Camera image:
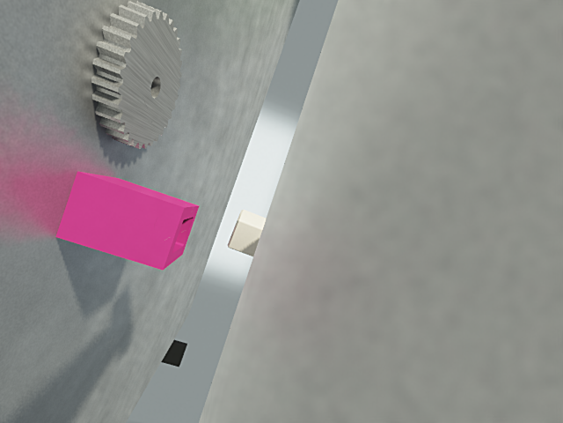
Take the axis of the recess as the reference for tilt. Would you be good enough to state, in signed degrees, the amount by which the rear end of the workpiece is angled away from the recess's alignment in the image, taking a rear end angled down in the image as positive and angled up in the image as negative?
+2°

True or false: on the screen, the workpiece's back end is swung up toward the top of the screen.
False

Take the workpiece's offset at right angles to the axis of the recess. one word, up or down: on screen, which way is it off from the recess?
up

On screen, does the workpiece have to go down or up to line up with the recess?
Down

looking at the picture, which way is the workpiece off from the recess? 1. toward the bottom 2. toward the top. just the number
2
